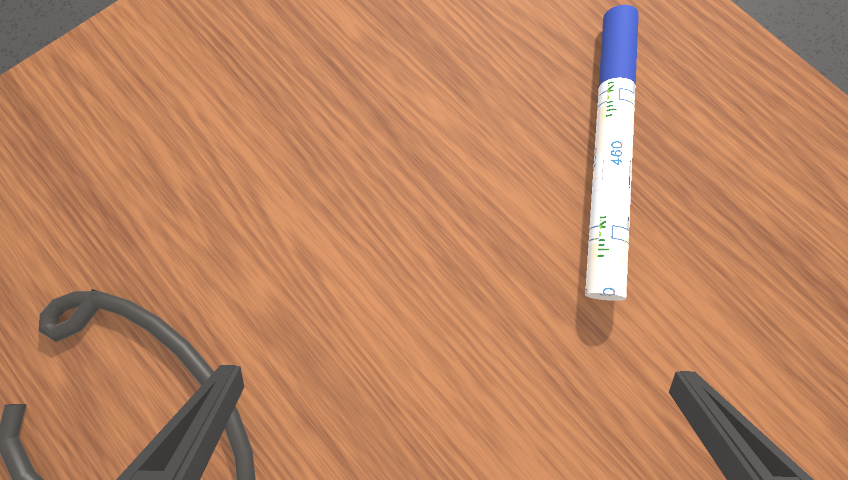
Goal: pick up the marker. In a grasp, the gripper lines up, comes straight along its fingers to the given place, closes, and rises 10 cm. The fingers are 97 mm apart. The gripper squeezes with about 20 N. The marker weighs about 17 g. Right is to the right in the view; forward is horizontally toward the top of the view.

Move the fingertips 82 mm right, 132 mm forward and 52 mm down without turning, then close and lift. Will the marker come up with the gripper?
No
